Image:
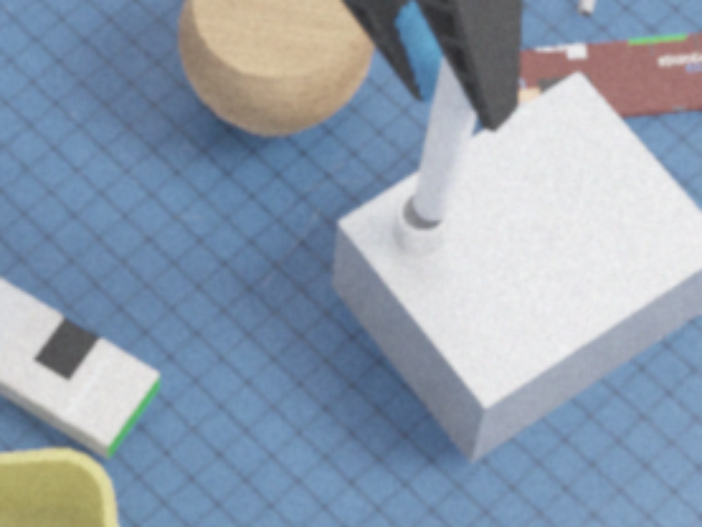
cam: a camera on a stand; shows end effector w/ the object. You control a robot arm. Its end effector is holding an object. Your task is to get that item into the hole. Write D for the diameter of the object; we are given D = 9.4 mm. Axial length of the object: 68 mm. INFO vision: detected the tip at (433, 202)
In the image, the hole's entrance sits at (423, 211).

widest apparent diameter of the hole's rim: 44 px
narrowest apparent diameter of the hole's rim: 39 px
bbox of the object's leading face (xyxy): [413, 184, 453, 220]
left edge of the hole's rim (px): (402, 208)
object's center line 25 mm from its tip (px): (445, 150)
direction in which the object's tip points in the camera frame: [0.01, 0.39, 0.92]
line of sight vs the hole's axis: 28°
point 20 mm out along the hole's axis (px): (430, 171)
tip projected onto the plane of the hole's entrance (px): (429, 225)
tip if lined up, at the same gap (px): (427, 188)
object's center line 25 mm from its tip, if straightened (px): (443, 150)
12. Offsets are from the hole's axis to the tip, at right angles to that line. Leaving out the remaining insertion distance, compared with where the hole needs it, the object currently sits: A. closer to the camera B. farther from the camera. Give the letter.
A
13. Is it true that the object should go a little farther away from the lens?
Yes
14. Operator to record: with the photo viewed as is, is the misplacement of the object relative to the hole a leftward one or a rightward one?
Rightward
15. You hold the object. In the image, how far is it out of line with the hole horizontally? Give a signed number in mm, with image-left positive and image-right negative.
-1.9 mm
